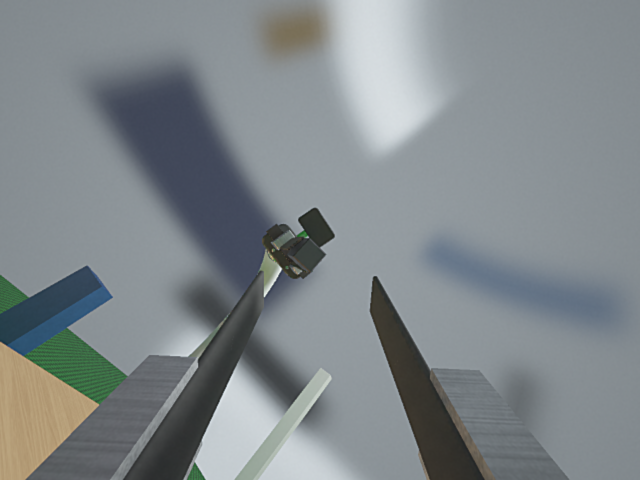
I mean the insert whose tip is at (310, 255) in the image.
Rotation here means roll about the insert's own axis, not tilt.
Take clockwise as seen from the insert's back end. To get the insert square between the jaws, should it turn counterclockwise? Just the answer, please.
yes
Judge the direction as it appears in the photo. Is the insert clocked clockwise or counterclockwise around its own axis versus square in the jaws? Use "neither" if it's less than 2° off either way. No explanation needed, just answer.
counterclockwise
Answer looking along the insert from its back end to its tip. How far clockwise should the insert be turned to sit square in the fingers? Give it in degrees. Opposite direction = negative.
-9.9
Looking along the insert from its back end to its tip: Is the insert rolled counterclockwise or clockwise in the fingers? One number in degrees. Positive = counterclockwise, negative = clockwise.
-9.9
